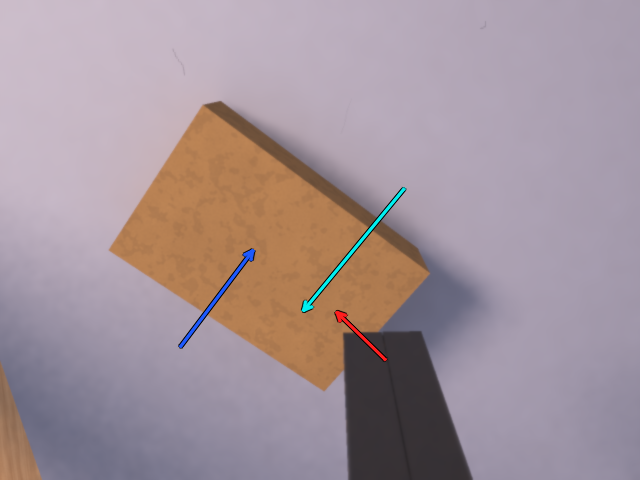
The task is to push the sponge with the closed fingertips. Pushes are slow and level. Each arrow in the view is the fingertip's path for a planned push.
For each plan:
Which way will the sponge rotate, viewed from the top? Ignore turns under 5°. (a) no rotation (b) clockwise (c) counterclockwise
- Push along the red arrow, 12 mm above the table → a
